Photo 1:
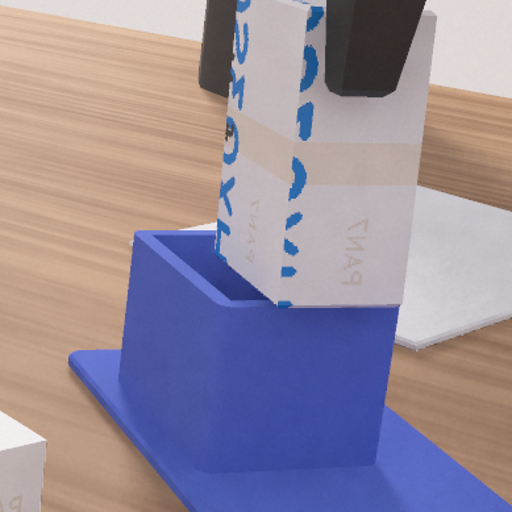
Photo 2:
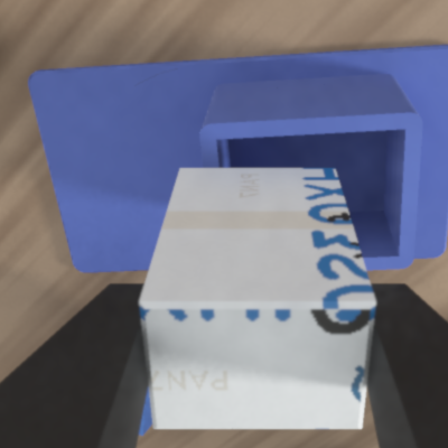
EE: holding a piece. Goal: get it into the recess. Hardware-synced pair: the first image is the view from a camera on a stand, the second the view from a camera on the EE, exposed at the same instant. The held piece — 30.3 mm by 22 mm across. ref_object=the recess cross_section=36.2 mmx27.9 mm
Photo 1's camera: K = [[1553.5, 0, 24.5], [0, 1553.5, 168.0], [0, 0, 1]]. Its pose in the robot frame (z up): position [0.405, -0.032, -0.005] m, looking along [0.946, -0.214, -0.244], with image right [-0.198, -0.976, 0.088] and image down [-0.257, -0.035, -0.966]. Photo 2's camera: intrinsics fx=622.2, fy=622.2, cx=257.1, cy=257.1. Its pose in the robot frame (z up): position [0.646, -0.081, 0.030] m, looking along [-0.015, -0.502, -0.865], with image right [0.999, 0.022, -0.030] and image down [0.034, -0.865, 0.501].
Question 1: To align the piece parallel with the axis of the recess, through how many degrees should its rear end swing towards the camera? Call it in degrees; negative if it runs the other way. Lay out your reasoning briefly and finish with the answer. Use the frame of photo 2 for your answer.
If it were straight, the piece would be seen about 26° from end-on
It's seen about 25° from end-on
Its rear end leans 26 - 25 = 1° closer to the camera, so its tip points farther from the camera
Answer: -1

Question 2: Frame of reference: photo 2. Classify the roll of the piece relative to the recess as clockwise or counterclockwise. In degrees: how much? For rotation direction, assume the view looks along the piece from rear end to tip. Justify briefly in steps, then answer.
Across its tip, its midline runs from (187, 217) to (328, 217)
Matched to the recess, that would run from (187, 221) to (328, 213)
So it's rolled about 4° clockwise
Answer: clockwise, 4°

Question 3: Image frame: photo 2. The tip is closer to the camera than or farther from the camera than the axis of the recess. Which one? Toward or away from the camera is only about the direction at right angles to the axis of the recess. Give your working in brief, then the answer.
Photo 2: tip at (257, 217), recess at (311, 200)
Photo 1: tip at (303, 281), recess at (261, 265)
Let g be the gap along the axis, d the offset away from photo 2's camera, and s the offset to the right in photo 2
s ≈ -11.1 mm
In photo 2 it looks 2.1 mm out along the axis: 0.42 g + 0.9 d + 0.09 s = 2.1
In photo 1 it looks -1.7 mm out along the axis: 0.96 g + 0.12 d + 0.26 s = -1.7
Solving: g = 0.9 mm, d = 3.0 mm
Answer: farther

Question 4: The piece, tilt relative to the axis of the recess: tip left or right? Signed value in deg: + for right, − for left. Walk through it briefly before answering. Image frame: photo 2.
Tip at (257, 217)
30 mm back along its center line: (257, 296)
If it were straight, that would be at (252, 299)
The difference has a component of 5.7 px right
At about 6.12 px/mm, that's 5.7 / 6.12 = 0.9 mm
Its rear end leans asin(0.9 / 30) = 2° that way, so its tip points left
Answer: -2
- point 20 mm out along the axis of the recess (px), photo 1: (275, 157)
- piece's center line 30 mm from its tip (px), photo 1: (321, 111)
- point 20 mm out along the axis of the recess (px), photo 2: (317, 248)
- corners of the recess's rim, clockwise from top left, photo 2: (216, 139), (405, 129), (399, 256), (229, 263)
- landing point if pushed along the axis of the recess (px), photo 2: (257, 215)
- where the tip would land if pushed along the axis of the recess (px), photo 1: (303, 285)

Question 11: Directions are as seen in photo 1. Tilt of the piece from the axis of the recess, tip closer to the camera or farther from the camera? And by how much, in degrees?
closer, 1°
